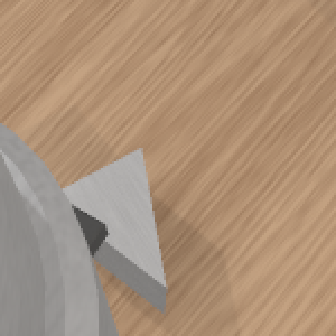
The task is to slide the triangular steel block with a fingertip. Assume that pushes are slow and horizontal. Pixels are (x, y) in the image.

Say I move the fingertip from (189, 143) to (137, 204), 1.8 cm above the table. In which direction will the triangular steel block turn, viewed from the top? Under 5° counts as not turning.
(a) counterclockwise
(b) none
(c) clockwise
a
